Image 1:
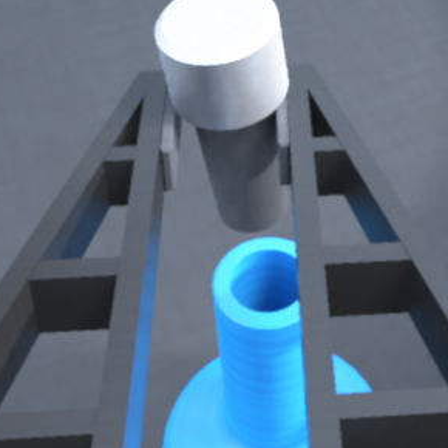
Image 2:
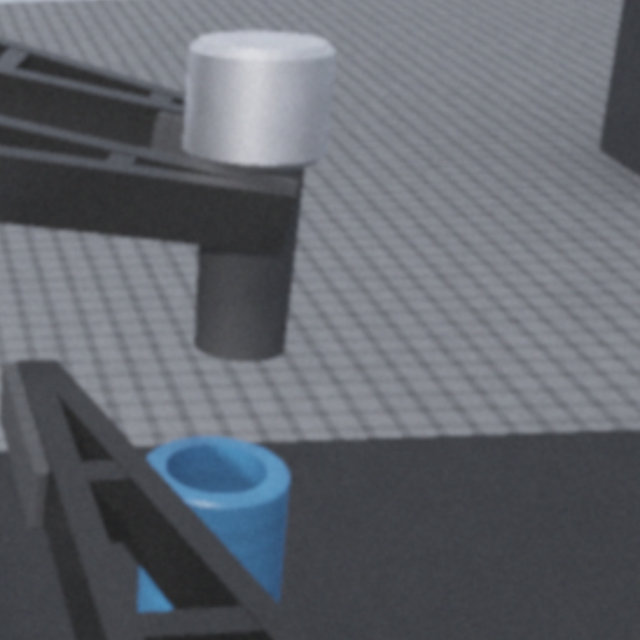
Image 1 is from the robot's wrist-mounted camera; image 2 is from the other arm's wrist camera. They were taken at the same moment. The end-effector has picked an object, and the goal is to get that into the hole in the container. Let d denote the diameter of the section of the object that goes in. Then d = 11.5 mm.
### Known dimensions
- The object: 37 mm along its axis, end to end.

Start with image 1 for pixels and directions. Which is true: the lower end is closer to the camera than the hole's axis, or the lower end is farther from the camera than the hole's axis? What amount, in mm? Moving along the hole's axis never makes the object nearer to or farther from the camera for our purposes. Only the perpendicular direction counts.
2 mm farther
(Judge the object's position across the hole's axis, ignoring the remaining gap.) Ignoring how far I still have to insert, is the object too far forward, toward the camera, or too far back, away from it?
It's too far back.
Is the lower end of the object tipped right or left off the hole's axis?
Right
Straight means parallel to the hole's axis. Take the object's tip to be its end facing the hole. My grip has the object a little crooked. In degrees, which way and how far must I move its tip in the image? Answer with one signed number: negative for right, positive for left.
5°
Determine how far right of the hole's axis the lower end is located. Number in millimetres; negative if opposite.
-2
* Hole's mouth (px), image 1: (267, 280)
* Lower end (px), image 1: (253, 205)
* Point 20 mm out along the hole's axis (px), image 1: (263, 196)
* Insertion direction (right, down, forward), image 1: [0.00, 0.78, 0.63]
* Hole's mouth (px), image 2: (216, 468)
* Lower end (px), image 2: (239, 346)
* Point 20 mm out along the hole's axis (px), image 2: (225, 323)
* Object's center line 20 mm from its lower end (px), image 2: (251, 186)
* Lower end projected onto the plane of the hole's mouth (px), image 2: (231, 464)
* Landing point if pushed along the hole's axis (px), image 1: (257, 272)
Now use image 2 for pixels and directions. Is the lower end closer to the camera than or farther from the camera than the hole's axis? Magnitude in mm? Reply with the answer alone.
1 mm farther
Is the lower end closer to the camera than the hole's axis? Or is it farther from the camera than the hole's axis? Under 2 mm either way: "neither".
neither
